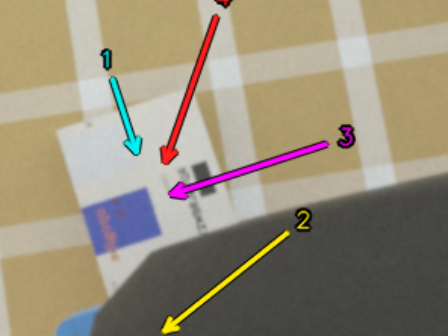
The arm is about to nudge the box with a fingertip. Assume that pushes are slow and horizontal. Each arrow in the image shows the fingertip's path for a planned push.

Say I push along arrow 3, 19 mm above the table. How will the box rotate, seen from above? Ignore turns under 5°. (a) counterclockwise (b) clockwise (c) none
c
